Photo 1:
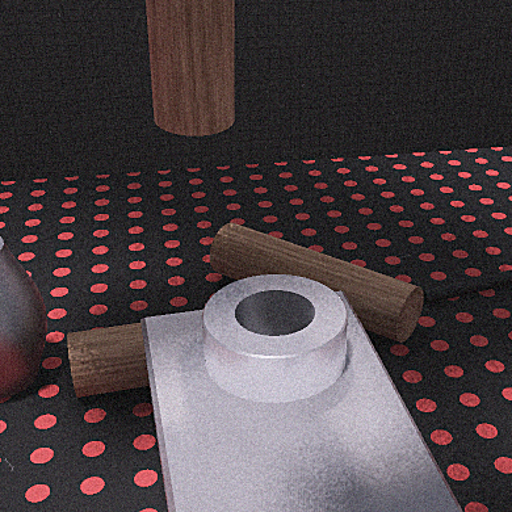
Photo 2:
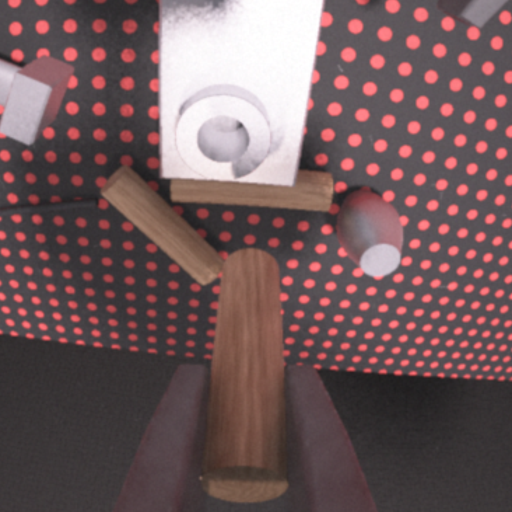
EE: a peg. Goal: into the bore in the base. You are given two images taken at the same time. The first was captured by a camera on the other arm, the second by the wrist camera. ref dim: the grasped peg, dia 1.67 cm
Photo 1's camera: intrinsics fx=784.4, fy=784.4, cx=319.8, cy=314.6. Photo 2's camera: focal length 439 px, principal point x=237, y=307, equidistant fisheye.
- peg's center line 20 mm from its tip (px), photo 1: x=190, y=21
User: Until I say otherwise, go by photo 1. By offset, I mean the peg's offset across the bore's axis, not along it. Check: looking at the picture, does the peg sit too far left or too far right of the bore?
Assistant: Too far left
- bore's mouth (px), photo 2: x=222, y=139
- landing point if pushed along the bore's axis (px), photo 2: x=249, y=208
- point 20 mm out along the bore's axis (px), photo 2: x=219, y=168
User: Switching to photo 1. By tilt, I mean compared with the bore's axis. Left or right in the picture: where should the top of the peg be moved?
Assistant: Left
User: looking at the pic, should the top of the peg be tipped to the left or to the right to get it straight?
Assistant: left
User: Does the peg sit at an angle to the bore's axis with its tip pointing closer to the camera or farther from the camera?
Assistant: farther
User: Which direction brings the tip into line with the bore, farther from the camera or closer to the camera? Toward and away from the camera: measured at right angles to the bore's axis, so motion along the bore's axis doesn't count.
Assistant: closer
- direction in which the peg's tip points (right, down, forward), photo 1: [-0.06, 0.78, 0.62]
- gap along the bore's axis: 34.0 mm
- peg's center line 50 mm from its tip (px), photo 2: x=246, y=415
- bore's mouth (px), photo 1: x=275, y=312
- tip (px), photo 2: x=250, y=272
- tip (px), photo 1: x=194, y=118
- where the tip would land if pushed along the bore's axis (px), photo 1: x=205, y=257
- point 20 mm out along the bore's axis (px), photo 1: x=273, y=229
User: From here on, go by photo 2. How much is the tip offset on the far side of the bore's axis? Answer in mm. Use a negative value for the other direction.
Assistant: +26.4
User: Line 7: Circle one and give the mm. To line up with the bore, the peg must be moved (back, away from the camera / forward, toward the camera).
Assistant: Forward, toward the camera, 26.4 mm
